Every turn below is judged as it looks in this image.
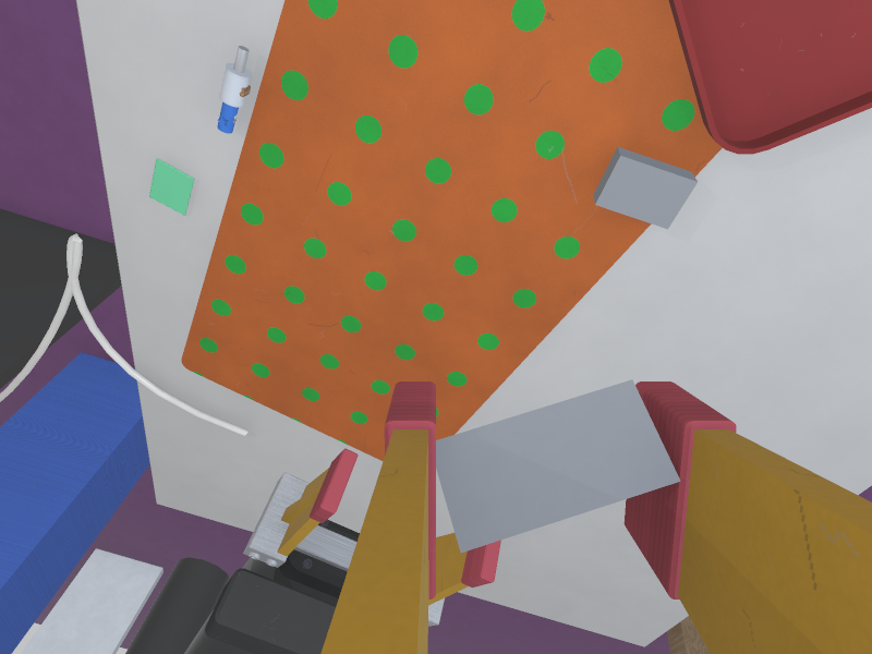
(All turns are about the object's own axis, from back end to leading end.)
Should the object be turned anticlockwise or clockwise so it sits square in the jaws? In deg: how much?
17° clockwise

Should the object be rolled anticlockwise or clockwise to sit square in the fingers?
Clockwise
